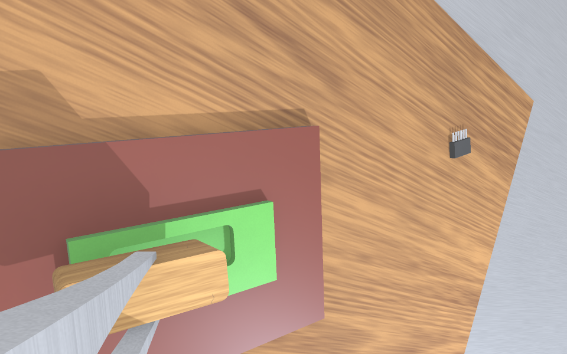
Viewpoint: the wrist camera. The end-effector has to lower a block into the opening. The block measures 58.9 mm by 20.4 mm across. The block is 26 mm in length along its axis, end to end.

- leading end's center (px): (135, 275)
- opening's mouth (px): (177, 258)
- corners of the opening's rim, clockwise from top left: (107, 250), (233, 223), (235, 263), (113, 298)
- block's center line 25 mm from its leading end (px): (152, 292)
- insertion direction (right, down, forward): [-0.58, -0.11, 0.81]
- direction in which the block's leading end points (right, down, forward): [-0.54, -0.05, 0.84]
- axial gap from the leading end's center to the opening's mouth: 1.11 cm
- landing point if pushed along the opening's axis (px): (127, 268)
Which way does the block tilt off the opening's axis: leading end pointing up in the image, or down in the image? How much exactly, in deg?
down, 4°
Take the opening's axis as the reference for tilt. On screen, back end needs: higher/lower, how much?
Lower, 4°
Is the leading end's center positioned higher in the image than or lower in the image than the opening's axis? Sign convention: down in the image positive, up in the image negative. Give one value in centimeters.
0.01
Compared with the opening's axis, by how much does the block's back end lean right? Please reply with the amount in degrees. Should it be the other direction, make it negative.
-3
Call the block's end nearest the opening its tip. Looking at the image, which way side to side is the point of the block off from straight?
Right
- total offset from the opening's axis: 2.27 cm
